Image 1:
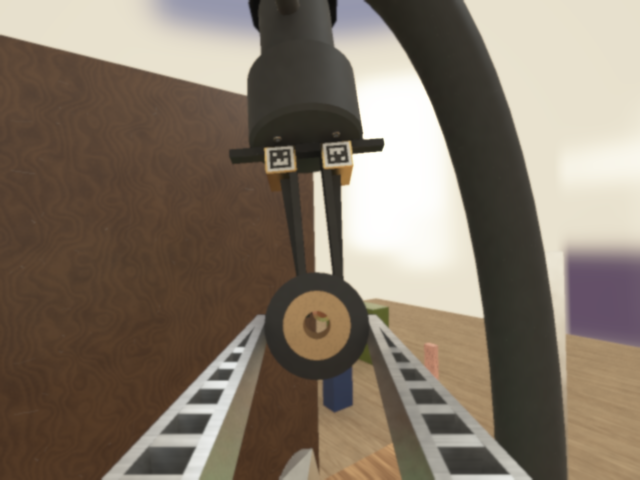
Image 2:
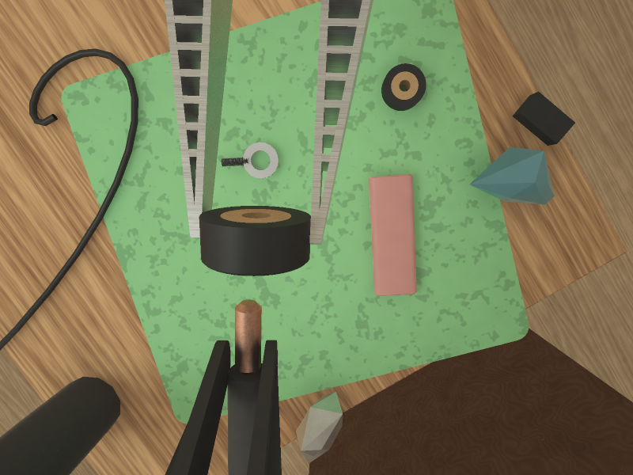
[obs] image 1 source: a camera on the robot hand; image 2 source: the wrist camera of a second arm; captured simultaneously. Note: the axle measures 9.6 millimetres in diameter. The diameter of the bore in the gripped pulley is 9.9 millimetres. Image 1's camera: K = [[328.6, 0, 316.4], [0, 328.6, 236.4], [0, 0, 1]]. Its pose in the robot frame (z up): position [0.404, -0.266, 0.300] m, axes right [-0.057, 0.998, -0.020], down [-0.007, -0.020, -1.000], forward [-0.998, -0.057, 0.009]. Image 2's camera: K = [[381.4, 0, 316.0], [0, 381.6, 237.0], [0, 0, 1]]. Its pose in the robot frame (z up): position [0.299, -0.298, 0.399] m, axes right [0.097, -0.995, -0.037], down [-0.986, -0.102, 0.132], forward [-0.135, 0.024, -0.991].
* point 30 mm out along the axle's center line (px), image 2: (248, 220)
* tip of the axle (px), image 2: (248, 302)
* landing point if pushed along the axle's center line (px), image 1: (317, 314)
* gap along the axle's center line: 16 mm
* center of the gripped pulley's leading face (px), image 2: (256, 258)
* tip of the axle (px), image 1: (322, 311)
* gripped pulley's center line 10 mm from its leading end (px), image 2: (256, 230)
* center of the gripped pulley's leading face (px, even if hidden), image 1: (316, 319)
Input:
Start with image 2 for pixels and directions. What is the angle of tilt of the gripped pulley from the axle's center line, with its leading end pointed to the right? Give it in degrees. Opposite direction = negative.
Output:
1.0
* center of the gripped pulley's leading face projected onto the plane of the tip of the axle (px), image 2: (256, 301)
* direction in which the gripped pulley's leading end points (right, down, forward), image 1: [0.00, 0.13, 0.99]
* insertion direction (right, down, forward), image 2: [-0.04, 0.98, 0.22]
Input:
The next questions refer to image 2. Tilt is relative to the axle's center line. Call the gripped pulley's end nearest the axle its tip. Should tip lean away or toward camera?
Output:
toward
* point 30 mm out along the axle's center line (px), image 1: (323, 322)
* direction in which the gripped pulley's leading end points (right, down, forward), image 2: [-0.03, 0.97, 0.25]
